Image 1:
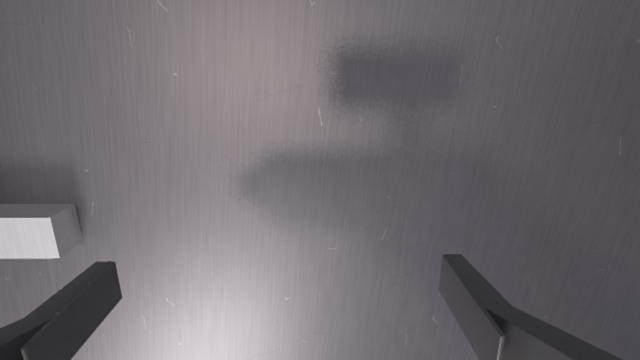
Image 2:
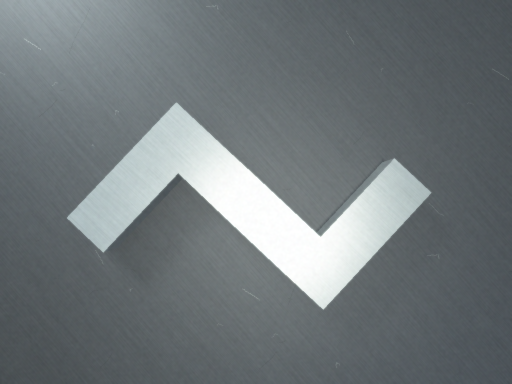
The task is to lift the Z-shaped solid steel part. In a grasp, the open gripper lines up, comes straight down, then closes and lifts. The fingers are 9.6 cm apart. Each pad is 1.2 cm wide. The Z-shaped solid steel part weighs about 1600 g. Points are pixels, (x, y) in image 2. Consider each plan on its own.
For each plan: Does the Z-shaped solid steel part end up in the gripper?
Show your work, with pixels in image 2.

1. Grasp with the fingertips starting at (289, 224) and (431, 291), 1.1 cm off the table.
Way in: a finger hits the Z-shaped solid steel part at (285, 233).
Answer: No

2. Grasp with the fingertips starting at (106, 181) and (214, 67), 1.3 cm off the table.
Way in: a finger hits the Z-shaped solid steel part at (106, 188).
Answer: No
